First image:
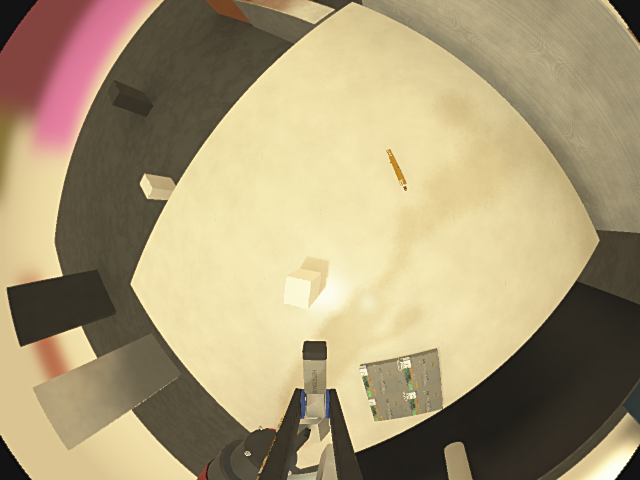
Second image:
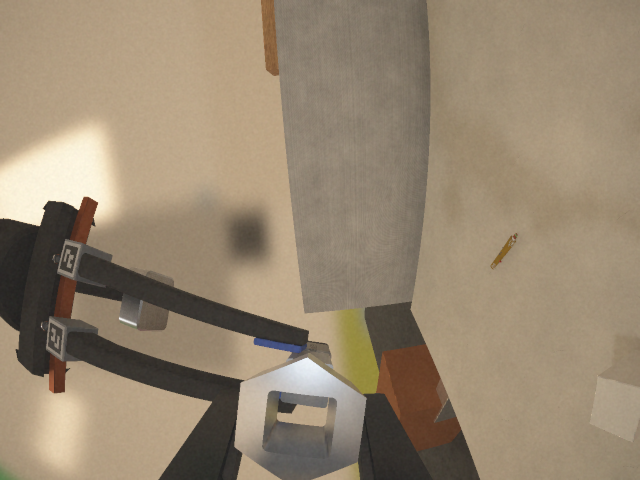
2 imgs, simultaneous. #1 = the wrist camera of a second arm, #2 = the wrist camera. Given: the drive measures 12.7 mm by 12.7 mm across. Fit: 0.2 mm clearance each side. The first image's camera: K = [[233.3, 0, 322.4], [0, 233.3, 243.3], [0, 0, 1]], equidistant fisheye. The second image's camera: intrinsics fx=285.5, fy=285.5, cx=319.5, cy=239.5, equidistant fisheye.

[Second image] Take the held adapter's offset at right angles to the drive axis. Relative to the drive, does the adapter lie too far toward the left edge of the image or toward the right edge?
It lies too far toward the left edge.
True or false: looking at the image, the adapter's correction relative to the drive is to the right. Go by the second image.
True
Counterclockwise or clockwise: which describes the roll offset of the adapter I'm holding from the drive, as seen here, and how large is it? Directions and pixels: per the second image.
Counterclockwise, 2°.
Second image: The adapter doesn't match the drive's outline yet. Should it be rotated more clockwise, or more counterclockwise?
It should be rotated more clockwise.
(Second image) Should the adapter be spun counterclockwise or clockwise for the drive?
Clockwise
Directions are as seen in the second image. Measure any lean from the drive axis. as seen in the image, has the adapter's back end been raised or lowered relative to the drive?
it's been raised.
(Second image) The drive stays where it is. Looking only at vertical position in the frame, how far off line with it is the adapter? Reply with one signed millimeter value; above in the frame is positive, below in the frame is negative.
-4.9 mm
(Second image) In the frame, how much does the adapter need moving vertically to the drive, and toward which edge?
4.9 mm, toward the top edge
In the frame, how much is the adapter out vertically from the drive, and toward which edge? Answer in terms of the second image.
4.9 mm, toward the bottom edge
